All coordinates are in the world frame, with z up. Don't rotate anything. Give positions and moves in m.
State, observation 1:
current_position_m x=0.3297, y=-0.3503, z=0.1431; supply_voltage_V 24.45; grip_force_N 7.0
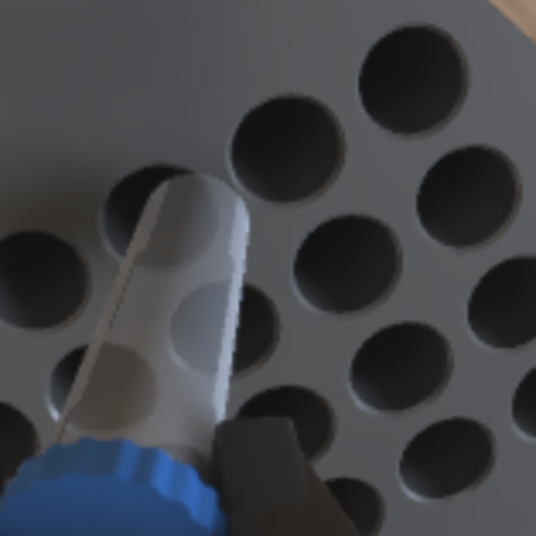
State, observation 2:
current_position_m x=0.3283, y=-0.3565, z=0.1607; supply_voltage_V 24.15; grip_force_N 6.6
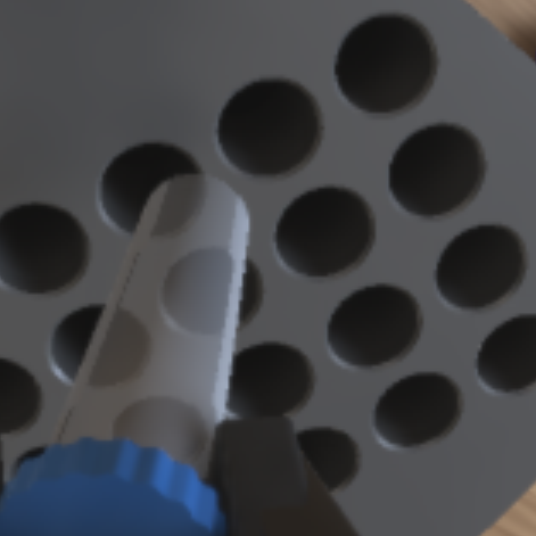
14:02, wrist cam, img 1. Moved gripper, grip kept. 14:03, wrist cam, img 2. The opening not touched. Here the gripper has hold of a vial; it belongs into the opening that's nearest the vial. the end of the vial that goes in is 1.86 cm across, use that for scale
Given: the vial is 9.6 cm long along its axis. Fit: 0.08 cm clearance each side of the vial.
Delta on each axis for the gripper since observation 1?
x=-0.0014, y=-0.0062, z=0.0176
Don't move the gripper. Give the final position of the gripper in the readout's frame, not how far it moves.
x=0.3283, y=-0.3565, z=0.1607
